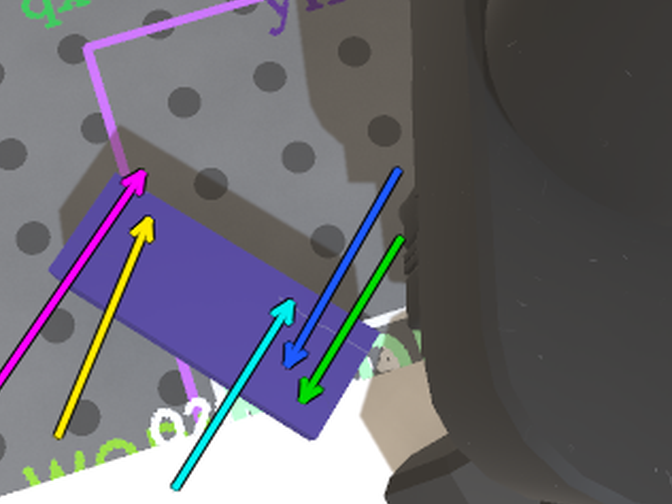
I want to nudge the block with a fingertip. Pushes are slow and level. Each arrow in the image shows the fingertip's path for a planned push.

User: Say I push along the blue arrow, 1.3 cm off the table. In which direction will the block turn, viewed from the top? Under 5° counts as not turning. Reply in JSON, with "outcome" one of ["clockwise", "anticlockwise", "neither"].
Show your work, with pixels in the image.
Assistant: The push goes from (397, 170) to (288, 363).
In the image, it goes mostly down.
The center of mass is at (214, 309).
The push's line passes right of the center of mass.
Pushing down, right of the center of mass, turns it clockwise.
Answer: {"outcome": "clockwise"}
